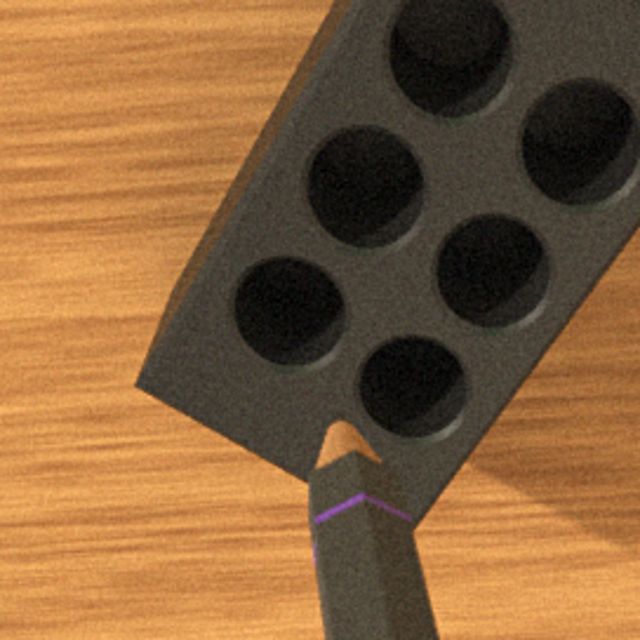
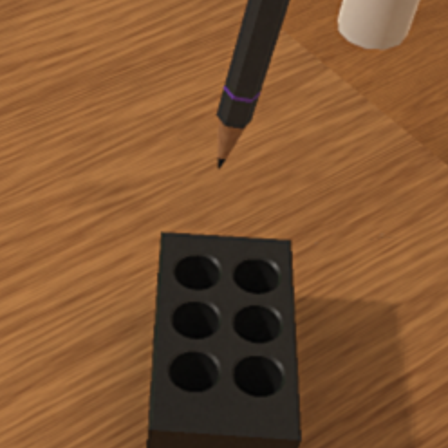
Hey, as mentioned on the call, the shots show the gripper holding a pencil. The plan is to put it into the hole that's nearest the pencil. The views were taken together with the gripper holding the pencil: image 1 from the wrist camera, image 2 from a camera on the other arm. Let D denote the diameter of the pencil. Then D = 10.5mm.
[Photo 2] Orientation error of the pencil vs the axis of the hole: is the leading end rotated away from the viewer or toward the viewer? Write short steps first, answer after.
Leading end at (218, 167)
50 mm back along its center line: (265, 13)
If it were straight, that would be at (241, 18)
The difference has a component of 9.9 px away from the viewer
At about 2.38 px/mm, that's 9.9 / 2.38 = 4.2 mm
Its tail end leans asin(4.2 / 50) = 5° that way, so its leading end points toward the viewer
Answer: Toward

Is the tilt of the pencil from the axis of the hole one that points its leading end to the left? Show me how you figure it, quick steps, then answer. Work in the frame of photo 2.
Leading end at (218, 167)
50 mm back along its center line: (265, 13)
If it were straight, that would be at (241, 18)
The difference has a component of 22.3 px to the right
At about 3.94 px/mm, that's 22.3 / 3.94 = 5.7 mm
Its tail end leans asin(5.7 / 50) = 7° that way, so its leading end points to the left
Answer: Yes

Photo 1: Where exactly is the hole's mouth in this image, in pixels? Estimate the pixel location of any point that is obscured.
(365, 192)

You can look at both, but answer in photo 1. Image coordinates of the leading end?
(337, 415)

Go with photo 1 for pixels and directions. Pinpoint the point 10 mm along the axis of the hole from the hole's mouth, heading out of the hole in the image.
(363, 213)

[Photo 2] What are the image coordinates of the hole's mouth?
(195, 318)

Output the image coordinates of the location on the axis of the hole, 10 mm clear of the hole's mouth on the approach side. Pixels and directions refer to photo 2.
(198, 302)

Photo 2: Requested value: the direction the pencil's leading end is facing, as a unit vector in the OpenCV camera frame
[-0.14, 0.57, 0.81]

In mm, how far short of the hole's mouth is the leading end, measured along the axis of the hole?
77.9 mm

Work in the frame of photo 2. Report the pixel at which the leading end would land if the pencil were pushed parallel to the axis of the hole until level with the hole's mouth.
(195, 318)

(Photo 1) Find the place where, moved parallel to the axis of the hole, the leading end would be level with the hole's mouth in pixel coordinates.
(365, 192)
